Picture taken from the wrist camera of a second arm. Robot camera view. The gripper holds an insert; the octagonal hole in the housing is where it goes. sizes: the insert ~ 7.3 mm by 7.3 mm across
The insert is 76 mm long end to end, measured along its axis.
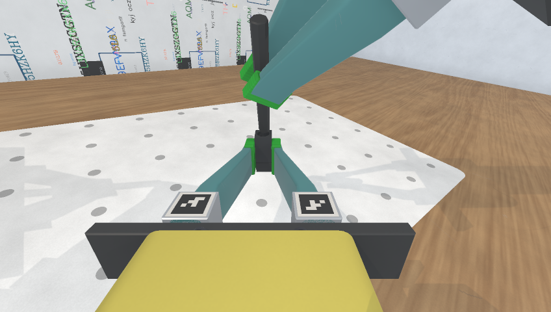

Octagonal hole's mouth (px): [263, 133]
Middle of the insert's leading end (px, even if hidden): [264, 129]
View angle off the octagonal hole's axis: 63.3 degrees
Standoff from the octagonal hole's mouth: 2.0 mm
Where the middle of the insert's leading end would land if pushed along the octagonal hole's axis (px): [264, 131]
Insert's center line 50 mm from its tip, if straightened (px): [261, 52]
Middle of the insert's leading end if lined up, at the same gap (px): [263, 131]
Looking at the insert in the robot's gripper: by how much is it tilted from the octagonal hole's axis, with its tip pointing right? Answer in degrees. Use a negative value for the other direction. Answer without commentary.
0.7
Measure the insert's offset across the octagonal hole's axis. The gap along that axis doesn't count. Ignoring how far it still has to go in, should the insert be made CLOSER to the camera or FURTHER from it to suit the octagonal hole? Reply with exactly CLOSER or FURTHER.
CLOSER
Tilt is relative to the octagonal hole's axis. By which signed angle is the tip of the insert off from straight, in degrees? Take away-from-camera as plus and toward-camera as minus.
+27.9°
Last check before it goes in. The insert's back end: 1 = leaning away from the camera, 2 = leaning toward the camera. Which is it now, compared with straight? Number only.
2
